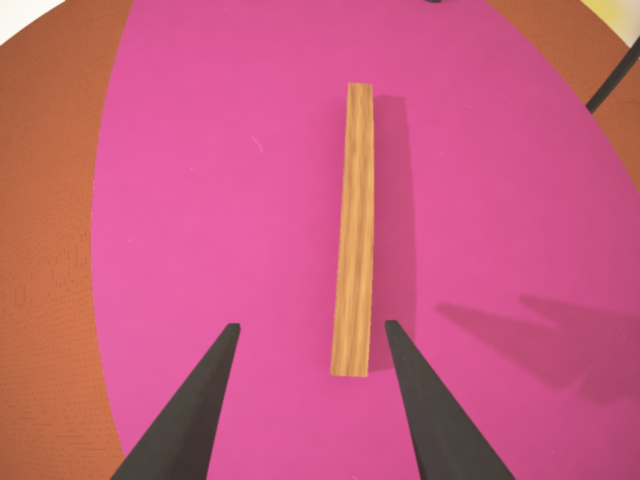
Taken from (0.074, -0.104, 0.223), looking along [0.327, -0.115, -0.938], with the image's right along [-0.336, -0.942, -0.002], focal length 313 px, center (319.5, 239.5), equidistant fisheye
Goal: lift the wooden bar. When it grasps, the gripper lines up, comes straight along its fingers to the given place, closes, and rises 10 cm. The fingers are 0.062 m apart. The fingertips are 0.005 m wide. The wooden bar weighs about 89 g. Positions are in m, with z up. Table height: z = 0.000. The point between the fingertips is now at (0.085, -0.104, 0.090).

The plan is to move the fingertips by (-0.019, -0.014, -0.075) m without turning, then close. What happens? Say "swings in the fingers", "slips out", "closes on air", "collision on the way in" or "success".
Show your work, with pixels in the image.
Open fingertips: (298, 355) and (391, 351)
Their height above the table: 0.014 m
Way in: clear.
The fingers overlap it by 0.020 m from their tips.
Width at the pads: 0.022 m
Once gripped, the pads press on it head-on.
Weight: about 89 g
Center of mass: (356, 205)
The pads can hold that.
Answer: success
